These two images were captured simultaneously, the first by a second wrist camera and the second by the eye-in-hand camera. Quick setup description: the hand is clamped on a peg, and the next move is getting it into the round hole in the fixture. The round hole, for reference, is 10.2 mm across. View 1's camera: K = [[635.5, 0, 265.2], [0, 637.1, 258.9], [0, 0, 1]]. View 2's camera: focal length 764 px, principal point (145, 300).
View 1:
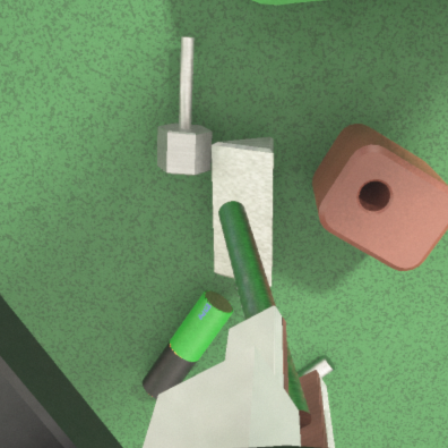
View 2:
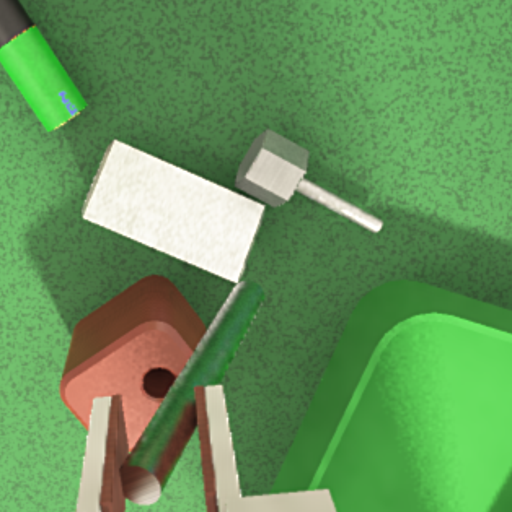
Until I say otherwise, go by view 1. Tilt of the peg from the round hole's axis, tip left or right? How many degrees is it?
9° left
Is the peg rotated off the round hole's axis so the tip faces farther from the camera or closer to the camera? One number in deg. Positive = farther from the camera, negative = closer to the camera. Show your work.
Tip at (231, 212)
30 mm back along its center line: (251, 280)
If it were straight, that would be at (223, 250)
The difference has a component of 36.9 px farther from the camera
At about 3.92 px/mm, that's 36.9 / 3.92 = 9.4 mm
Its tail end leans asin(9.4 / 30) = 18° that way, so its tip points closer to the camera
Final answer: -18
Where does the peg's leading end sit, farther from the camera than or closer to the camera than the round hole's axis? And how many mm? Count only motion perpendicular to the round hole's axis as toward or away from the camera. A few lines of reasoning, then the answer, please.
View 1: tip at (231, 212), round hole at (374, 196)
View 2: tip at (248, 295), round hole at (159, 384)
Let g be the gap along the axis, d the offset away from view 1's camera, and s the offset to the right in view 1
s ≈ -42.7 mm
In view 1 it looks -14.7 mm out along the axis: 0.31 g + 0.9 d + 0.31 s = -14.7
In view 2 it looks -21.0 mm out along the axis: 0.47 g - 0.21 d + 0.86 s = -21.0
Solving: g = 28.4 mm, d = -11.4 mm
Final answer: 11.4 mm closer
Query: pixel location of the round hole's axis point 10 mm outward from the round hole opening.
(379, 206)
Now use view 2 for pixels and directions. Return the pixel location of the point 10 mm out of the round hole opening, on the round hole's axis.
(159, 401)
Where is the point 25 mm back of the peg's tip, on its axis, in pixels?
(220, 344)
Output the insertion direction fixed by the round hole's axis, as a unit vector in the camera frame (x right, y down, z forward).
[0.01, -0.37, 0.93]
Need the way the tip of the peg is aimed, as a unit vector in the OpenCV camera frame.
[0.35, -0.42, 0.84]
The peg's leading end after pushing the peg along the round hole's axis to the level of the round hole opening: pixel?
(236, 257)
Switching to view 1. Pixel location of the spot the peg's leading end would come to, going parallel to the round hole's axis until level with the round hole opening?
(237, 185)
